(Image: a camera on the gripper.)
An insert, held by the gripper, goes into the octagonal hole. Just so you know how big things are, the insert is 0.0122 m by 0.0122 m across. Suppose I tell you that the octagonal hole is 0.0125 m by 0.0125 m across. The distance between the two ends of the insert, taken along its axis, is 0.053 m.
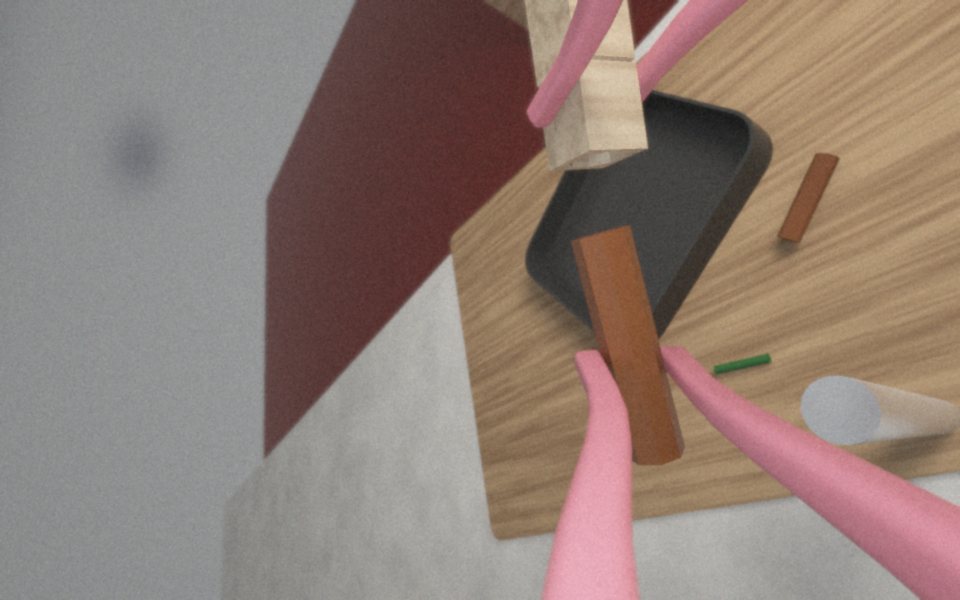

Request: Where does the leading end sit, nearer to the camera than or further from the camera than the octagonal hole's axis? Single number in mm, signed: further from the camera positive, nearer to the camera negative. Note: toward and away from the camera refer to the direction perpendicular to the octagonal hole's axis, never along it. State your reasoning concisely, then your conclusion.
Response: Leading end at (599, 233), octagonal hole at (596, 160)
Gap along the axis ≈ 17.8 mm
Pushed straight in, it lands at (588, 154)
Its miss has a component of 7.2 px nearer to the camera
Scale that way ≈ 0.93 px/mm
Offset = 7.2 / 0.93 = 7.7 mm
Final answer: -7.7
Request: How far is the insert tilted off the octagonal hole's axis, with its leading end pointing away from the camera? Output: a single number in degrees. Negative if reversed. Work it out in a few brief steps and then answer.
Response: If it were straight, the insert would be seen about 86° from end-on
It's seen about 92° from end-on
Its back end leans 92 - 86 = 6° further from the camera, so its leading end points nearer to the camera
Final answer: -6
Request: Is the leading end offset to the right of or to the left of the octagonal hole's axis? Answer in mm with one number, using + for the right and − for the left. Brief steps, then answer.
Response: Leading end at (599, 233), octagonal hole at (596, 160)
Gap along the axis ≈ 17.8 mm
Pushed straight in, it lands at (588, 154)
Its miss has a component of 7.5 px to the left
Scale that way ≈ 4.51 px/mm
Offset = 7.5 / 4.51 = 1.7 mm
Final answer: -1.7
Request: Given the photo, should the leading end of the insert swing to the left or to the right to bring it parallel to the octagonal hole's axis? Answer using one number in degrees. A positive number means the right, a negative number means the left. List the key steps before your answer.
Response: Leading end at (599, 233)
50 mm back along its center line: (653, 441)
If it were straight, that would be at (631, 451)
The difference has a component of 23.5 px to the right
At about 4.53 px/mm, that's 23.5 / 4.53 = 5.2 mm
Its back end leans asin(5.2 / 50) = 6° that way, so its leading end points to the left
Final answer: +6
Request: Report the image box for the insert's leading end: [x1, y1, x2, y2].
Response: [572, 225, 628, 241]
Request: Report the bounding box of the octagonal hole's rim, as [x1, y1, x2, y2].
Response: [569, 151, 624, 167]
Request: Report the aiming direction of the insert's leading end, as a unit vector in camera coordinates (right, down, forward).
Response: [-0.27, -0.96, -0.09]
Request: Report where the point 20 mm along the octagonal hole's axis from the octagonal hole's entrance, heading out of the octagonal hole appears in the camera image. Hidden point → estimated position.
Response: (608, 243)
